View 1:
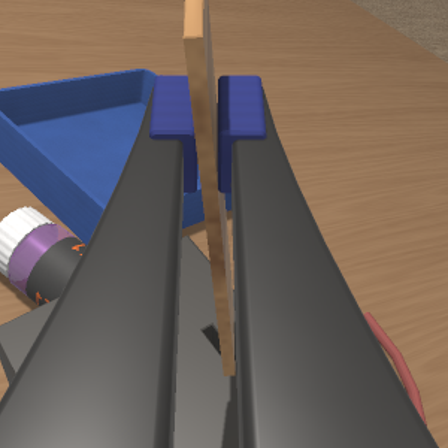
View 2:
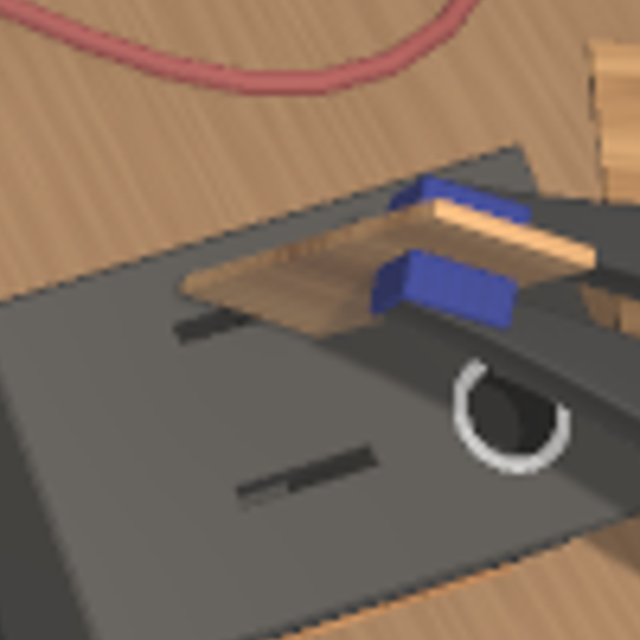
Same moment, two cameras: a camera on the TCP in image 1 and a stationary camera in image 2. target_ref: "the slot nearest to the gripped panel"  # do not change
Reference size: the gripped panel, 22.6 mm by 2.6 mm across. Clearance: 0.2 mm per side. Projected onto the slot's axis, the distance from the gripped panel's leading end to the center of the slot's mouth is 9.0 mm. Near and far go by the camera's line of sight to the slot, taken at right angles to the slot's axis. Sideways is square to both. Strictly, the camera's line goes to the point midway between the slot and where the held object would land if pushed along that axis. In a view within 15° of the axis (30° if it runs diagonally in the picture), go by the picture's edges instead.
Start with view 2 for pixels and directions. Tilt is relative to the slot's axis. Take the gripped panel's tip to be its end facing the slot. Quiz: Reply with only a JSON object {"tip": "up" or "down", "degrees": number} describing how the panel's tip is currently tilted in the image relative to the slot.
{"tip": "up", "degrees": 5}
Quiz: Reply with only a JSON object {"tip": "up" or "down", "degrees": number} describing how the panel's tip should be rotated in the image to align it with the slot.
{"tip": "down", "degrees": 5}
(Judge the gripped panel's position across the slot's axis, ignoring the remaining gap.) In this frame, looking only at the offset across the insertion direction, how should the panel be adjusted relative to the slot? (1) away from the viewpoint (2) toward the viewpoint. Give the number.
1
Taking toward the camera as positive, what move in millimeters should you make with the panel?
-2.2 mm
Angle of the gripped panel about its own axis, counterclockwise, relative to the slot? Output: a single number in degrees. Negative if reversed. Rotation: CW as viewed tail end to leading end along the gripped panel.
-33
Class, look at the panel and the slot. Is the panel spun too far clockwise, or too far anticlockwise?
clockwise
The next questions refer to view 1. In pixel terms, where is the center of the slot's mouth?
(232, 360)
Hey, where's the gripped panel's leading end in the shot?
(228, 332)
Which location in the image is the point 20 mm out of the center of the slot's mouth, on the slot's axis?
(235, 311)
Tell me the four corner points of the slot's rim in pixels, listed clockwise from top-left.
(201, 329), (211, 324), (265, 392), (255, 399)
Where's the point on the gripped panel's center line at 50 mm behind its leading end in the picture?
(214, 191)
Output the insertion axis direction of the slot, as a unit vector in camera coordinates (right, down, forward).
[0.00, 0.72, 0.69]
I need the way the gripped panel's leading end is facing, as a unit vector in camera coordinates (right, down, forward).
[0.08, 0.68, 0.73]
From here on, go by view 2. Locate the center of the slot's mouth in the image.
(244, 314)
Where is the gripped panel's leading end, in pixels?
(252, 306)
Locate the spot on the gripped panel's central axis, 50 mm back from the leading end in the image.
(385, 269)
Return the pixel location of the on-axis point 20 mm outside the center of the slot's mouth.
(290, 288)
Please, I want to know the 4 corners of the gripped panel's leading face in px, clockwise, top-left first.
(185, 276), (322, 320), (318, 336), (181, 292)
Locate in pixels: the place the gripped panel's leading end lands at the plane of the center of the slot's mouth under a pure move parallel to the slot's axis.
(232, 317)
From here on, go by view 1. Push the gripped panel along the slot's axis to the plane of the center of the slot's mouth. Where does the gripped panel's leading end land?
(227, 353)
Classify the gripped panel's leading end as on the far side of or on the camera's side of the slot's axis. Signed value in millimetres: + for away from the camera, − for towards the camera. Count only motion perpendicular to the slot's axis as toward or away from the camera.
1.8
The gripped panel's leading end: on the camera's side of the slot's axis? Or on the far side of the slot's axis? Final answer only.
Far side
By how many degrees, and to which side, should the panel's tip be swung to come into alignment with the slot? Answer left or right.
4 degrees, left
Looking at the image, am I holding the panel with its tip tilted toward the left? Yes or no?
No
